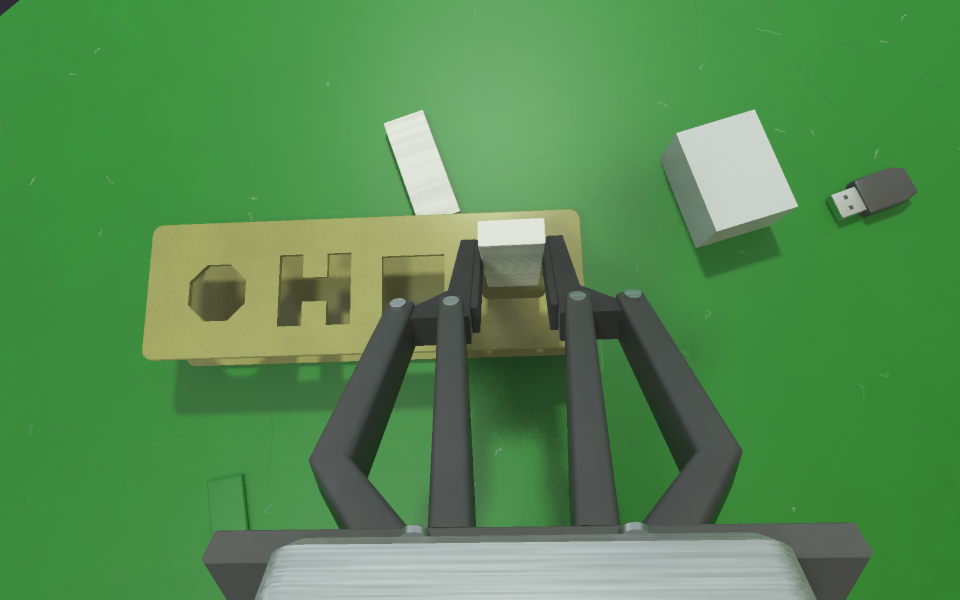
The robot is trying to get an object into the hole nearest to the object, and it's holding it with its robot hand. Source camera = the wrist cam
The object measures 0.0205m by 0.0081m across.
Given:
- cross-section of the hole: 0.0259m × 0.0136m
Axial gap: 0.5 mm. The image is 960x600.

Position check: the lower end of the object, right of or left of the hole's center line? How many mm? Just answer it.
Left, 0.1 mm
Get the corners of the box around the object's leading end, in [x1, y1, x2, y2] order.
[487, 265, 538, 287]
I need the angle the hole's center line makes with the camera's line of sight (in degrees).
13°
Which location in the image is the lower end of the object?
[512, 276]
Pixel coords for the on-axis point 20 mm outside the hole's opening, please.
[514, 270]
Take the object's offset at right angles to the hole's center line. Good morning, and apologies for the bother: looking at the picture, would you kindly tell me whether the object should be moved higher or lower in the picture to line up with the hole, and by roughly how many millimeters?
Lower, by 2.2 mm
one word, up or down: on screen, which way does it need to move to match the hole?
down
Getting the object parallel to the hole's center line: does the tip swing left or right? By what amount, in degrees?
Left, 2°
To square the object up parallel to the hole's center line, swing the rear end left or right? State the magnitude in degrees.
Right, 2°
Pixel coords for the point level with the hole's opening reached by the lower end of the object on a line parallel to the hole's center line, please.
[512, 276]
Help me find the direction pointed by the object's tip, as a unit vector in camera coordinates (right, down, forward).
[0.07, 0.20, 0.98]
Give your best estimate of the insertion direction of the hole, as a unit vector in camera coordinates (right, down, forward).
[0.04, 0.19, 0.98]
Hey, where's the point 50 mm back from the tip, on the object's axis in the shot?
[511, 238]
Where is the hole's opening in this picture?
[513, 282]
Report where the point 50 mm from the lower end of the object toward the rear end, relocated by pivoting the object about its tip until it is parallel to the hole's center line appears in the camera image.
[516, 239]
